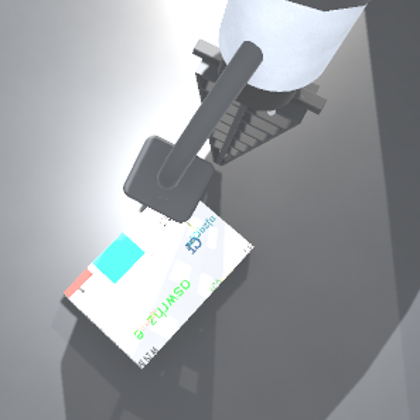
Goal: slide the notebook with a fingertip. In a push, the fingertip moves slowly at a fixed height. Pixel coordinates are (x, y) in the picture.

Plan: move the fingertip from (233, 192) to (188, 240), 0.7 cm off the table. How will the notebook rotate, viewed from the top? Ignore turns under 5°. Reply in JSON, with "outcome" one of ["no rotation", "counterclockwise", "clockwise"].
{"outcome": "no rotation"}
